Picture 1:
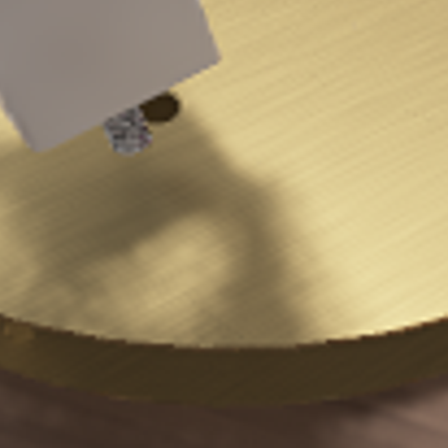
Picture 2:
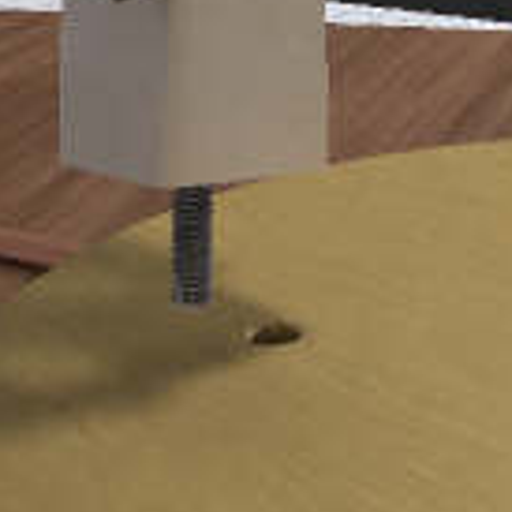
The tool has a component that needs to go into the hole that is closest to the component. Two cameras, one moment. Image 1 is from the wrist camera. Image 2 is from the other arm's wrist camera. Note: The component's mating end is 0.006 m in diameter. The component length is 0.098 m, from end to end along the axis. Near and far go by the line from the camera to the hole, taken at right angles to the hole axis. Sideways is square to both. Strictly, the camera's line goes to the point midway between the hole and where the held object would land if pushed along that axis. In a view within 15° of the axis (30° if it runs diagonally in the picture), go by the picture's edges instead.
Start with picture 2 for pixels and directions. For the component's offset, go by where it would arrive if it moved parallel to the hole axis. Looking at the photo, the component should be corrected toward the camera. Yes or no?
Yes
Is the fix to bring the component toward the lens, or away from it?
Toward the lens, 1.9 mm.
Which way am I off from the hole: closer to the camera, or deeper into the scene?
Deeper into the scene.
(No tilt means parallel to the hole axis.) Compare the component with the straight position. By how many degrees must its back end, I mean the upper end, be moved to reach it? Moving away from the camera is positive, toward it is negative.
-9.3°
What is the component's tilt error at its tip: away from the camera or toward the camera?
The tip is off by 9.3° toward the camera.
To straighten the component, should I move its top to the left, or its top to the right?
Top to the left
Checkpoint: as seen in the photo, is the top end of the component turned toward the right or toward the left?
right
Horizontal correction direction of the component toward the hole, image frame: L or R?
R
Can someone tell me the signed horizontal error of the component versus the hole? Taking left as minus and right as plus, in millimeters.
-11.1 mm
